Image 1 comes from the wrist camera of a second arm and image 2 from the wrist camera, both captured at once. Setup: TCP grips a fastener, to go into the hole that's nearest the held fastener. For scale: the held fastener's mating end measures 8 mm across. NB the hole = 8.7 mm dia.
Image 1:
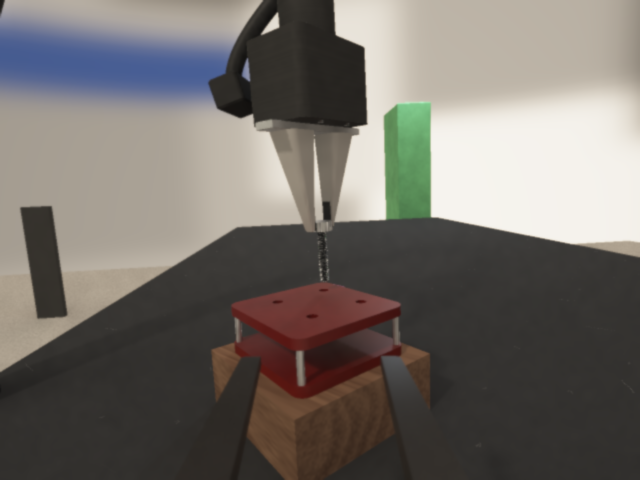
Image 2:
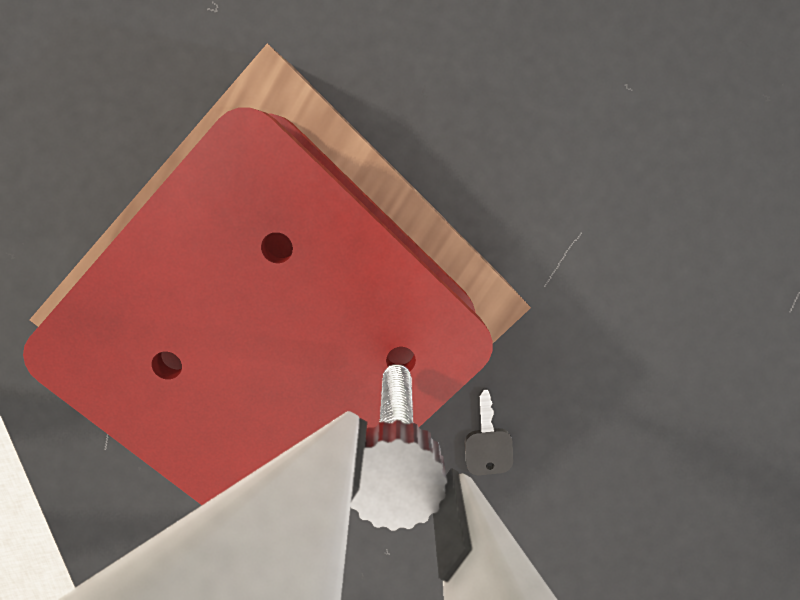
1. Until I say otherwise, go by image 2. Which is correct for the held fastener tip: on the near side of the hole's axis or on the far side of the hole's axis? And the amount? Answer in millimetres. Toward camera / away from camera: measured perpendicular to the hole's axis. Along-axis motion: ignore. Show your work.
Image 2: tip at (397, 377), hole at (400, 360)
Image 1: tip at (324, 280), hole at (323, 290)
Let g be the gap along the axis, d the offset away from image 2's camera, and s the offset to the right in image 2
s ≈ -1.5 mm
In image 2 it looks 4.5 mm out along the axis: 0.37 g + 0.93 d + 0.01 s = 4.5
In image 1 it looks 8.4 mm out along the axis: 0.96 g - 0.02 d + 0.27 s = 8.4
Solving: g = 9.2 mm, d = 1.2 mm
Answer: Far side, 1.2 mm
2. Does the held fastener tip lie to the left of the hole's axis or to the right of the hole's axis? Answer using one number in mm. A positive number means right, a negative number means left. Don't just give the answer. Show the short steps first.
Tip at (397, 377), hole at (400, 360)
Gap along the axis ≈ 9.1 mm
Pushed straight in, it lands at (396, 364)
Its miss has a component of 5.2 px left
Scale that way ≈ 3.43 px/mm
Offset = 5.2 / 3.43 = 1.5 mm
Answer: -1.5
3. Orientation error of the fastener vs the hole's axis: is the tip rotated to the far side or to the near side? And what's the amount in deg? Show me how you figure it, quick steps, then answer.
Tip at (397, 377)
50 mm back along its center line: (395, 477)
If it were straight, that would be at (404, 480)
The difference has a component of 3.4 px to the near side
At about 4.6 px/mm, that's 3.4 / 4.6 = 0.7 mm
Its rear end leans asin(0.7 / 50) = 1° that way, so its tip points to the far side
Answer: Far side, 1°
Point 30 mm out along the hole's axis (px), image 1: (322, 257)
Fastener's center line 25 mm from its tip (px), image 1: (322, 252)
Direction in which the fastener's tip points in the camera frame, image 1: [0.06, 0.98, 0.17]
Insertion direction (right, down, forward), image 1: [0.05, 0.99, 0.14]
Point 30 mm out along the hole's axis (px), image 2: (405, 406)
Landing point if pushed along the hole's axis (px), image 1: (325, 290)
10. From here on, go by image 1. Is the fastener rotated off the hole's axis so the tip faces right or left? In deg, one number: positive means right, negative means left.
1
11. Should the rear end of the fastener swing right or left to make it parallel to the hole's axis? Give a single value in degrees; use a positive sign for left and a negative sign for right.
-1
